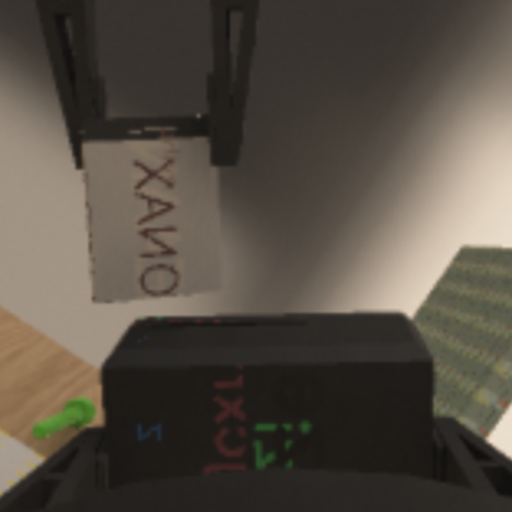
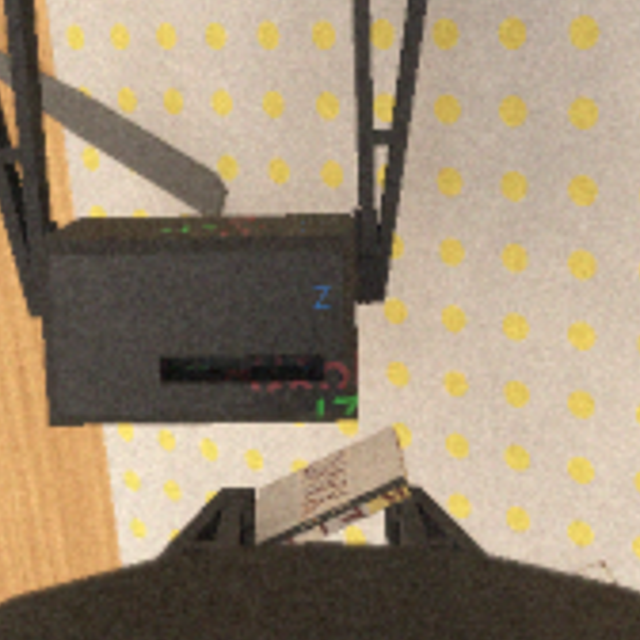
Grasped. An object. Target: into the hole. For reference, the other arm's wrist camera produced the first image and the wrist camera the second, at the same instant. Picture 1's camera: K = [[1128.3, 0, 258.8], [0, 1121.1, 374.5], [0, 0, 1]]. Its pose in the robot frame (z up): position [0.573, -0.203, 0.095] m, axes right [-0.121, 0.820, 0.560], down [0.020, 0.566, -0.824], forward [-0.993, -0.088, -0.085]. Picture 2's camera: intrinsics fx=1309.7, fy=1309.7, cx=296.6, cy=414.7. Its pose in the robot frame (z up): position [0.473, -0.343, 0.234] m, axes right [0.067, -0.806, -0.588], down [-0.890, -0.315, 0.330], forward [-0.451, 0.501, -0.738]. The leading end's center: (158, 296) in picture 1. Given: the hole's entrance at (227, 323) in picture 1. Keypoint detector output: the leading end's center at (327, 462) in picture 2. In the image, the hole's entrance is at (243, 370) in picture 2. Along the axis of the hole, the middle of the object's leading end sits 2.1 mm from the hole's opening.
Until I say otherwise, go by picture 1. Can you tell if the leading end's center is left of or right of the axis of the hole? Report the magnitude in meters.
left, 0.012 m
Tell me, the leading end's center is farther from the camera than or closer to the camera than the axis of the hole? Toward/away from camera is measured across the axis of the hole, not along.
farther
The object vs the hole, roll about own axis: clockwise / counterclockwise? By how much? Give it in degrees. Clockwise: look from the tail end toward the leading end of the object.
counterclockwise, 25°
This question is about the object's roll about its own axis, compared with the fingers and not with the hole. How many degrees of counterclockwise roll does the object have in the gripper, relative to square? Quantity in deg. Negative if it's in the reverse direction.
+25
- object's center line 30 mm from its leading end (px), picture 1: (149, 128)
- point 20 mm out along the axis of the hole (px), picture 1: (222, 204)
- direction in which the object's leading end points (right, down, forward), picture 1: [0.03, 0.97, 0.24]
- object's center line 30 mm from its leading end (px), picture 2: (329, 522)
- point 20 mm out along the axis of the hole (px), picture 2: (235, 398)
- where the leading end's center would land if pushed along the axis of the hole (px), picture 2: (327, 459)
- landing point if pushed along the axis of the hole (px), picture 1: (159, 308)
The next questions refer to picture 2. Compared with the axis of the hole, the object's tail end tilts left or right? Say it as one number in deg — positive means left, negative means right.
0
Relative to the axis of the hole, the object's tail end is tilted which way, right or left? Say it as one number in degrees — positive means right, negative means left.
0
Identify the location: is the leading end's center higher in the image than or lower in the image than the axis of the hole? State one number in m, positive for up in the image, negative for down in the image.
-0.015
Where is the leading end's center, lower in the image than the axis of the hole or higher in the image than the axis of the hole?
lower
